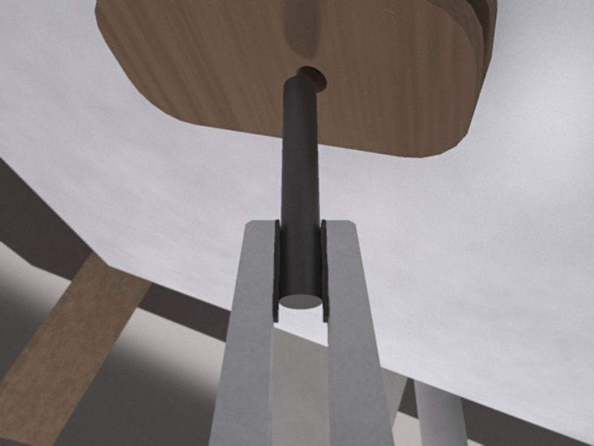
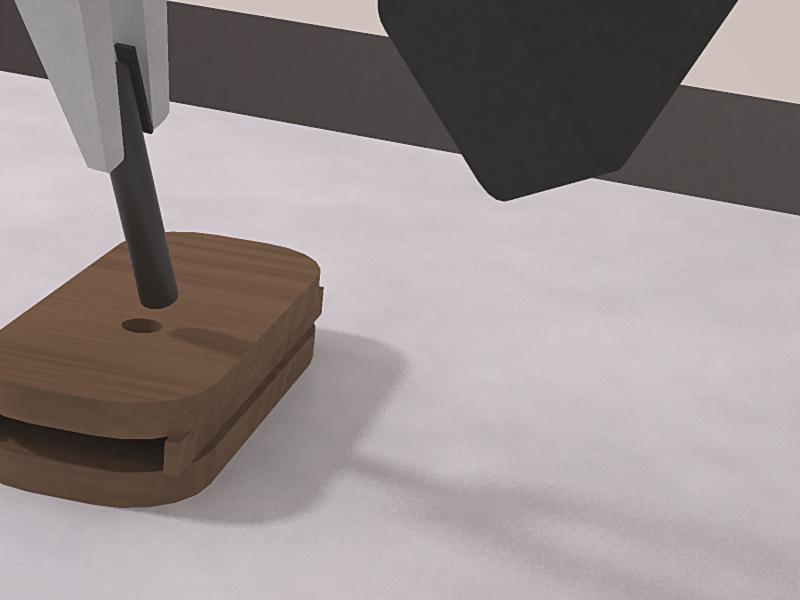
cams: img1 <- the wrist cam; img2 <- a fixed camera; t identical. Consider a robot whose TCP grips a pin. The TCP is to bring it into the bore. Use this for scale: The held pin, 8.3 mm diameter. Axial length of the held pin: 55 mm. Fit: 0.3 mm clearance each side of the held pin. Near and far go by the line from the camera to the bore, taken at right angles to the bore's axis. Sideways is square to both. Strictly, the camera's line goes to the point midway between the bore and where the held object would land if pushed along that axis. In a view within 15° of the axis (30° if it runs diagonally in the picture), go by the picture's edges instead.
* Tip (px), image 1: [299, 88]
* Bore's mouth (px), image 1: [311, 79]
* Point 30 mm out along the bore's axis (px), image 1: [262, 165]
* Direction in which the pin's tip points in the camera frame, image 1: [0.00, -0.87, 0.49]
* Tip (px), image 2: [159, 296]
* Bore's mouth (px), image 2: [141, 325]
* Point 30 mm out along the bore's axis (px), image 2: [148, 190]
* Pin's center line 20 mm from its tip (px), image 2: [141, 221]
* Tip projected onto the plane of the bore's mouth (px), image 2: [157, 330]
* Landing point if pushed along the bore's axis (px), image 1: [311, 68]
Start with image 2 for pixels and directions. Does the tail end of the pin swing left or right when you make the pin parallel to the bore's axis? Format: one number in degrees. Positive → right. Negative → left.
12.6
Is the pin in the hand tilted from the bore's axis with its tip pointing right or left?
Right
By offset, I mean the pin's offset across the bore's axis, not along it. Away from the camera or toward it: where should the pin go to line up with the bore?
Away from it
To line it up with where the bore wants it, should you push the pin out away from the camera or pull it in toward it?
Push out
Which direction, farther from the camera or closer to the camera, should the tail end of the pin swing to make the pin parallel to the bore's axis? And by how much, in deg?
19.3° farther
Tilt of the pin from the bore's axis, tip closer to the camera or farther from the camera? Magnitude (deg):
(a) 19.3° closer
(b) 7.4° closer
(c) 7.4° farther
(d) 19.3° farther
d
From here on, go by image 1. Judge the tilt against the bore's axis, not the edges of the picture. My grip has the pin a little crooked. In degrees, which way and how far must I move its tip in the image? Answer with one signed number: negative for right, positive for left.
-21.4°
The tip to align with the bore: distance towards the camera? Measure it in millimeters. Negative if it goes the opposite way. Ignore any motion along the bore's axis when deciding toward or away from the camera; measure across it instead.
-4
